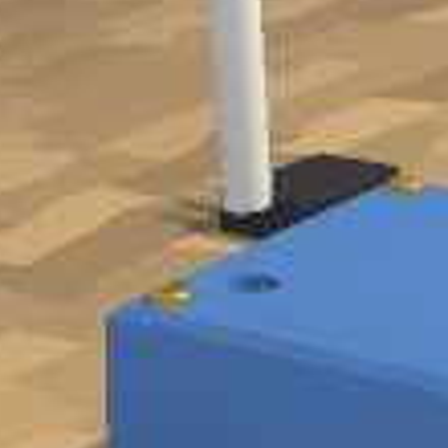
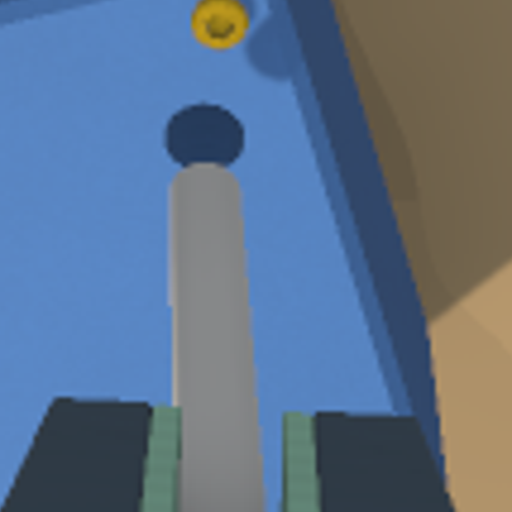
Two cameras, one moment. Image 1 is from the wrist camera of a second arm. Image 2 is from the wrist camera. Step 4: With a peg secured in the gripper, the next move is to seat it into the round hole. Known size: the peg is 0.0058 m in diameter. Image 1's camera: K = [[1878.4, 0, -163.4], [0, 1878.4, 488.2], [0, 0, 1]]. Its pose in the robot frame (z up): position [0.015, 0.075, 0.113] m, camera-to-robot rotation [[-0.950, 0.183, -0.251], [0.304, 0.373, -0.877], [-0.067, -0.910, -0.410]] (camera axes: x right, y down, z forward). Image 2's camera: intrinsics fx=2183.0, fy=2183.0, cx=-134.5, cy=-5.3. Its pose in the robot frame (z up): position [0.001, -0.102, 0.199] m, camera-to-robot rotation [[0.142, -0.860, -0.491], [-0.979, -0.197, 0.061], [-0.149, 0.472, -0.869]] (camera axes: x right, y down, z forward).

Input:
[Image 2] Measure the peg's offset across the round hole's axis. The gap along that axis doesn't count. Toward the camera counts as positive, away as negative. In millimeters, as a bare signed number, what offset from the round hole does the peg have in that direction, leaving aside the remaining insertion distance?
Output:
0.9
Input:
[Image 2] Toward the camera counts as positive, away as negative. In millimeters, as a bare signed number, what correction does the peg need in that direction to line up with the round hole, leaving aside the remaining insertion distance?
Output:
-0.9
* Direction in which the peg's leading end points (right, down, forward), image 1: [0.15, 0.90, 0.41]
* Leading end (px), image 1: (247, 205)
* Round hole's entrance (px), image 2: (204, 138)
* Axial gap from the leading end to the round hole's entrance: 10.0 mm
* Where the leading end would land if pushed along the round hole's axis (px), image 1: (245, 284)
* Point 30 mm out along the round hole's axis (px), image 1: (257, 37)
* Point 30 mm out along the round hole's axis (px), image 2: (198, 353)
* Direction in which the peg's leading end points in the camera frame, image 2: [0.12, -0.40, 0.91]
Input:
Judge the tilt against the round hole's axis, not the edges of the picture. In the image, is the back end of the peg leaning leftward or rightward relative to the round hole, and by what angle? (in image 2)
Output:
Rightward, 2°
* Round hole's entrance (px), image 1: (251, 283)
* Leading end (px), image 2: (204, 194)
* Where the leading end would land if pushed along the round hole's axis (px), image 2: (206, 129)
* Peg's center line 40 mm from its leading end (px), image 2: (219, 492)
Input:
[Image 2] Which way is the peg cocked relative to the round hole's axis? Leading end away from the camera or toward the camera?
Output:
Away
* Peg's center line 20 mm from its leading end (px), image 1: (236, 40)
